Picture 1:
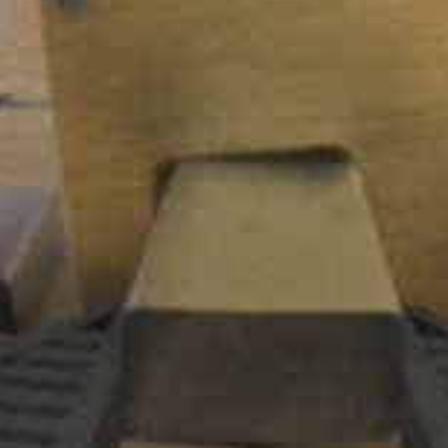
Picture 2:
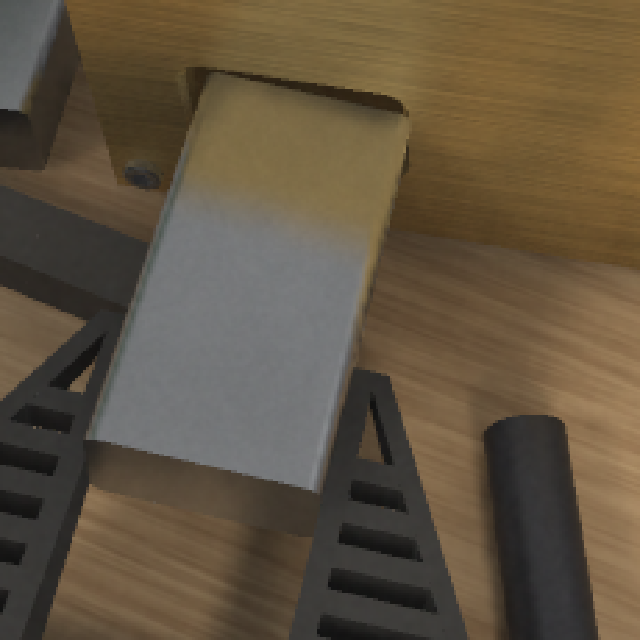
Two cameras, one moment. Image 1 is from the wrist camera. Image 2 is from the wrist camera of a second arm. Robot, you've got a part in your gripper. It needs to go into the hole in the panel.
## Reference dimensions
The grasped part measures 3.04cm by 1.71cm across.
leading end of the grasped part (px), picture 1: [265, 211]
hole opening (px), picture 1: [255, 211]
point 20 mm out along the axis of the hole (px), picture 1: [252, 255]
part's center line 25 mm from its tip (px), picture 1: [264, 267]
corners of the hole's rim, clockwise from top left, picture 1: [151, 165], [347, 147], [357, 254], [165, 271]
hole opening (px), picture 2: [295, 124]
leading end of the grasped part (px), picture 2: [306, 126]
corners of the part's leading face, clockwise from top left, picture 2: [206, 70], [412, 116], [400, 180], [206, 136]
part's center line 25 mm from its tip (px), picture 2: [265, 269]
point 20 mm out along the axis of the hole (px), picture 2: [262, 236]
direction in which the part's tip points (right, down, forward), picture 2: [0.20, -0.81, 0.55]
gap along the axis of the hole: 0.2 mm
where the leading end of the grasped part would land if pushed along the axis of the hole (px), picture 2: [306, 126]
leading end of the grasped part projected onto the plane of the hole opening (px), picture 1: [265, 211]
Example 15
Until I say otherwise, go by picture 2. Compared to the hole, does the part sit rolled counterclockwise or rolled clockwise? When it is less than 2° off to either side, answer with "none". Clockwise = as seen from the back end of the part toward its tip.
clockwise
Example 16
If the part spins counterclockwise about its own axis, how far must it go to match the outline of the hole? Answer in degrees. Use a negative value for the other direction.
7
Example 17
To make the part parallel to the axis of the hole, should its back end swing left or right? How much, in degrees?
0°
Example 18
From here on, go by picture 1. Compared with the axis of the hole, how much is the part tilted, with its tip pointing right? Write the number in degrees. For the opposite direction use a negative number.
0
